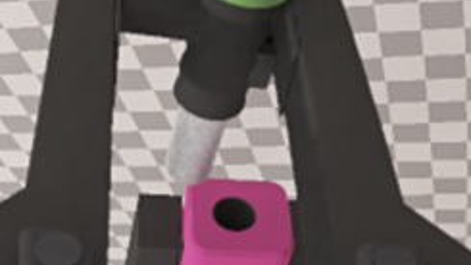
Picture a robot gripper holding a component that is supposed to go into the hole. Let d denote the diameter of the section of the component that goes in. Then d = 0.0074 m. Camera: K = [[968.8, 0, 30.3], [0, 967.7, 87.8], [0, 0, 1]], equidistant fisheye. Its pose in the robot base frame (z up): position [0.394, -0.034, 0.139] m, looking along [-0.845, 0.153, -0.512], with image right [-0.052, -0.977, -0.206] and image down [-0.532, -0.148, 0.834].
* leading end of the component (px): (187, 167)
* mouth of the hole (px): (234, 214)
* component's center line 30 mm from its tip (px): (230, 21)
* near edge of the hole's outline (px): (231, 231)
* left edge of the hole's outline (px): (212, 209)
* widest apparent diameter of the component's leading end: 47 px
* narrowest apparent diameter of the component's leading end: 34 px
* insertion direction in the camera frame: [0.00, 0.73, 0.69]
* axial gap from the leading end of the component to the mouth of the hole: 11.3 mm
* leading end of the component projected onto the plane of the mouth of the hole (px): (179, 213)
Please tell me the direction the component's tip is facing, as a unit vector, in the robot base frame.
[-0.96, 0.08, 0.26]
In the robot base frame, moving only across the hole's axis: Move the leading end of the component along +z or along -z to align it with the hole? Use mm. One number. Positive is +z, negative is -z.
-1.5
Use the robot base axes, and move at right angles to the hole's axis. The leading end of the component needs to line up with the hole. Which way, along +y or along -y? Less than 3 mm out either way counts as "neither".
-y
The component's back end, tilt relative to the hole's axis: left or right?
right
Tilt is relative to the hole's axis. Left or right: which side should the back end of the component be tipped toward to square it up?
Left
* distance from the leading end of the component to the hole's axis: 9.2 mm
